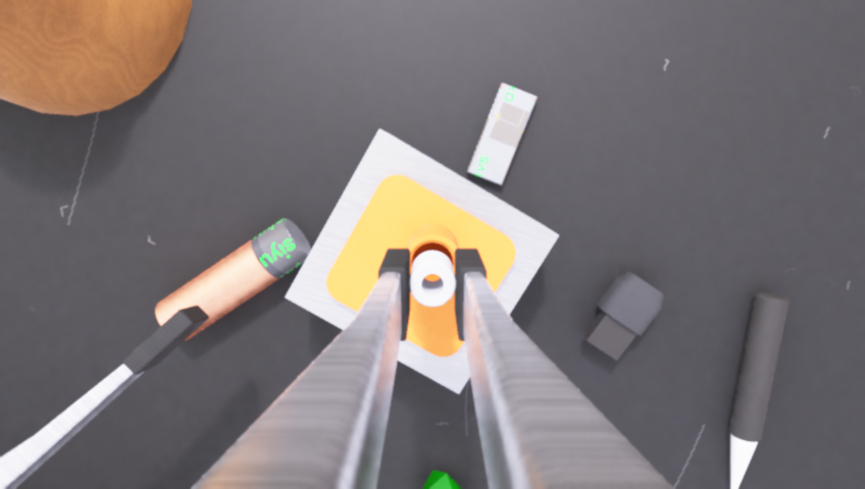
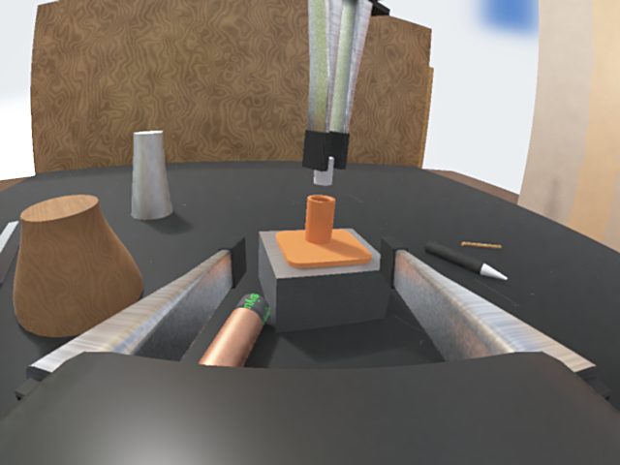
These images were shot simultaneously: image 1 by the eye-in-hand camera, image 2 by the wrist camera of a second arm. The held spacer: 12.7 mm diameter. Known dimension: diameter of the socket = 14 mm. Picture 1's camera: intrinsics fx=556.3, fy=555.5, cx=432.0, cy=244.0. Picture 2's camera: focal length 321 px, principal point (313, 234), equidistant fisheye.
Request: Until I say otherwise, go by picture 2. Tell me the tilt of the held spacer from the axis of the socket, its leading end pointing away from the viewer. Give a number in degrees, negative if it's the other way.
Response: -0.4
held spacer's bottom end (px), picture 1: (432, 271)
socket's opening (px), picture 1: (432, 264)
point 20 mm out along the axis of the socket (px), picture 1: (432, 277)
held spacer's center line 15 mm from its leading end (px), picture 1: (432, 281)
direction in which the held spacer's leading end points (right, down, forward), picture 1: [0.00, -0.16, 0.99]
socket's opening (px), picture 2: (321, 198)
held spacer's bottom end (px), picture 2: (322, 183)
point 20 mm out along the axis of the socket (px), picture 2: (323, 171)
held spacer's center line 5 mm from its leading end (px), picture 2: (323, 176)
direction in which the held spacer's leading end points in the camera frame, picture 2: [-0.07, 0.93, 0.36]
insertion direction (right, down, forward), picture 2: [-0.07, 0.93, 0.36]
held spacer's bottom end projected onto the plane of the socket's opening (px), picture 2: (321, 198)
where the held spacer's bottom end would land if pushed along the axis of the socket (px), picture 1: (432, 263)
